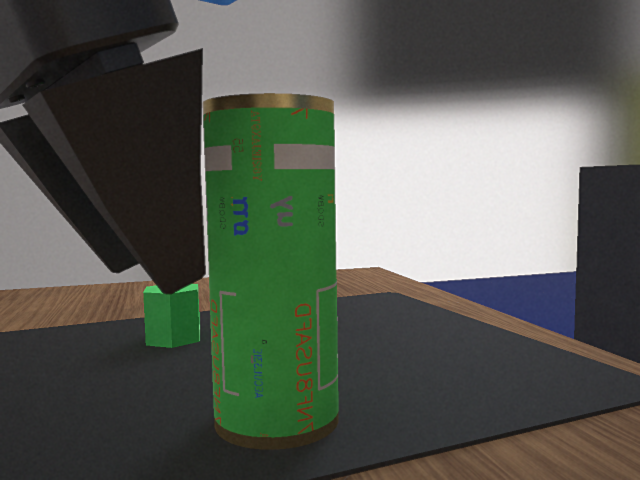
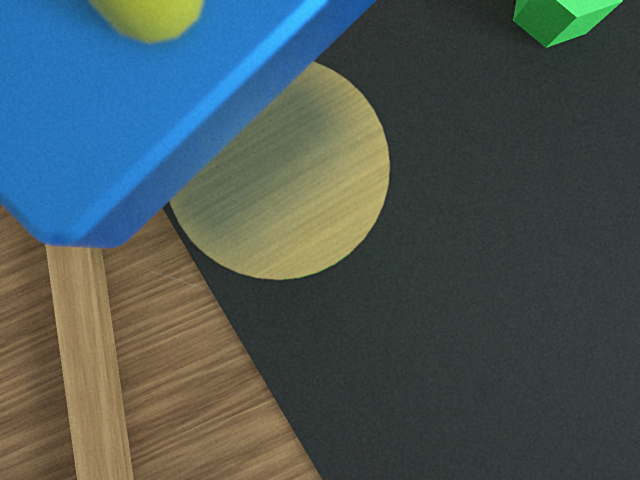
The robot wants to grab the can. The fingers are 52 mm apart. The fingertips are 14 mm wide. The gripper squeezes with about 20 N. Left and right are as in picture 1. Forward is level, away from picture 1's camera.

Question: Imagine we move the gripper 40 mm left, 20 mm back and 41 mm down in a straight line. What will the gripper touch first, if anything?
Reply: Nothing
